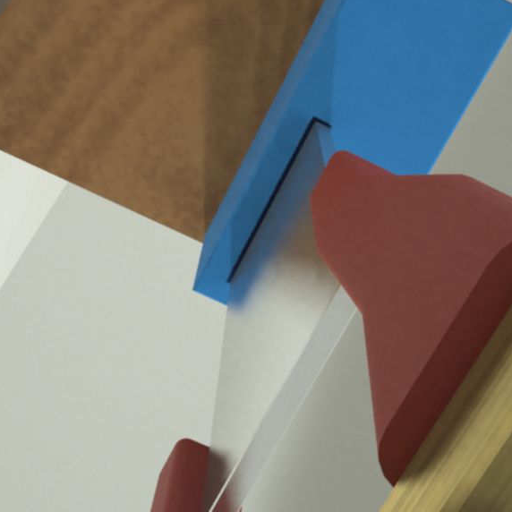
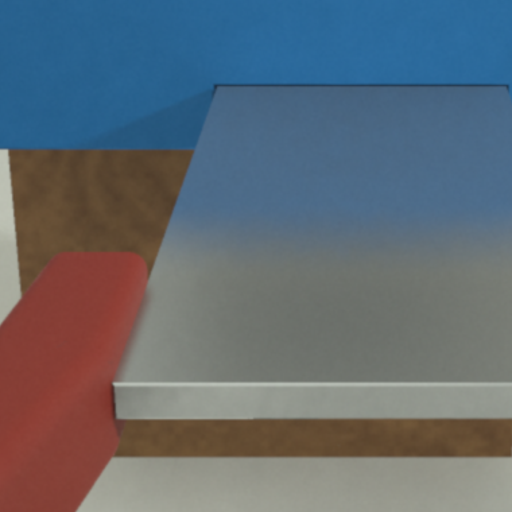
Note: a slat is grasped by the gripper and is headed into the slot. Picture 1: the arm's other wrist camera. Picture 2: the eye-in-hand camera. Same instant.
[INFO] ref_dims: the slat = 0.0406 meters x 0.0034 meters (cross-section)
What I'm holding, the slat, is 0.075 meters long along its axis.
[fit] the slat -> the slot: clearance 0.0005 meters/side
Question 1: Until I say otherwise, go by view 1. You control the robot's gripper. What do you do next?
It's lined up and straight, so slide it straight in.
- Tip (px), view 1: [278, 207]
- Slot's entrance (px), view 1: [277, 205]
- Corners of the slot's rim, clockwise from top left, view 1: [313, 116], [331, 125], [243, 289], [226, 281]
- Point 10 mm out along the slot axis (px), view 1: [277, 222]
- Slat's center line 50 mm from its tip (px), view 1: [280, 317]
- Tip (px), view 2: [361, 97]
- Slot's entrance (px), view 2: [360, 99]
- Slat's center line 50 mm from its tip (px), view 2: [361, 260]
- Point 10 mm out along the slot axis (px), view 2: [360, 124]
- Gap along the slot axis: 0.0 cm
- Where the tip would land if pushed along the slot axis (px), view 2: [361, 96]
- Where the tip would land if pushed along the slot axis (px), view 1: [278, 207]
